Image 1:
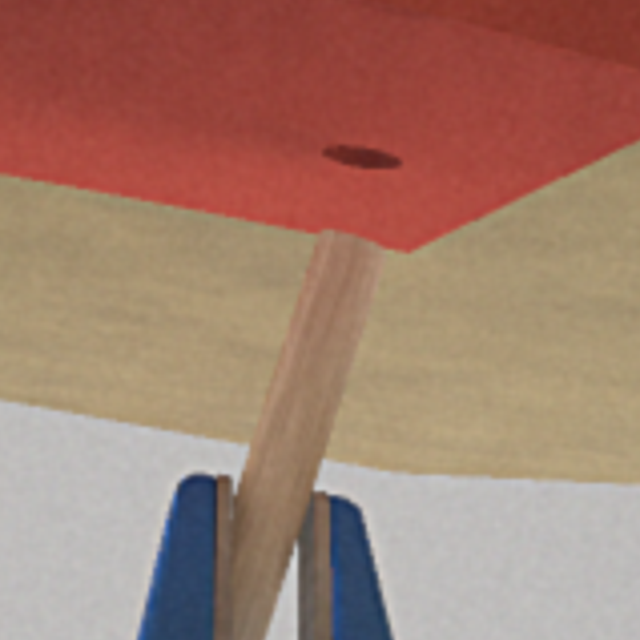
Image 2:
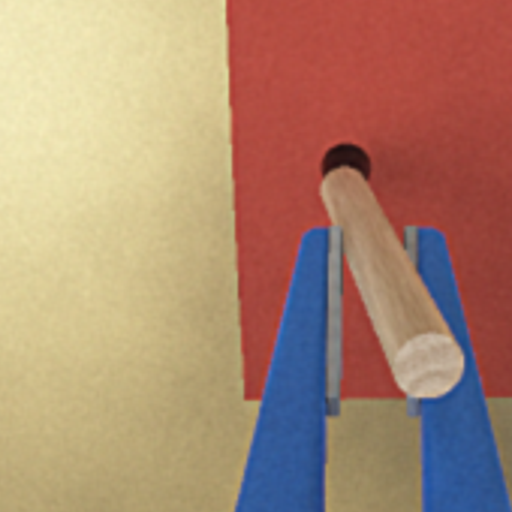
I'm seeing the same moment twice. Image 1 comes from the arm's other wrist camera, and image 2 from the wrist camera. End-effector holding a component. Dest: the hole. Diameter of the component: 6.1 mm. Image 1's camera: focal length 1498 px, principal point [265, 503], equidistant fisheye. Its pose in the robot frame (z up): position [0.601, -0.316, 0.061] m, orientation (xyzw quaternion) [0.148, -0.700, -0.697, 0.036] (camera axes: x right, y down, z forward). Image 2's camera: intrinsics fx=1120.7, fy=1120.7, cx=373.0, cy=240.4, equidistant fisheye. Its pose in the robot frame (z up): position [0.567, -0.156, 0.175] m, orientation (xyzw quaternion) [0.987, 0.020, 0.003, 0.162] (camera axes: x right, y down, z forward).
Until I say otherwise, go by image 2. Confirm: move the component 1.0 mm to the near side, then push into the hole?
No. Tilt the component's rear end 9° left, pivoting on its tip. Then make that move, and slide it straight in.
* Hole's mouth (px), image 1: [362, 158]
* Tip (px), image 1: [353, 243]
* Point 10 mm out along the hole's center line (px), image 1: [345, 270]
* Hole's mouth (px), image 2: [346, 167]
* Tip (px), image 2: [344, 189]
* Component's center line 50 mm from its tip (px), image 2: [417, 341]
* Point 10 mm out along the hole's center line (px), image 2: [344, 187]
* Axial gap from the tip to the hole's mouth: 7.8 mm
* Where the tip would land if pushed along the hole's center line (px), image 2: [345, 174]
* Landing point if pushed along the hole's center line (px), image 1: [366, 156]
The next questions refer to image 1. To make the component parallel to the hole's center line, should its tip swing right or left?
Left
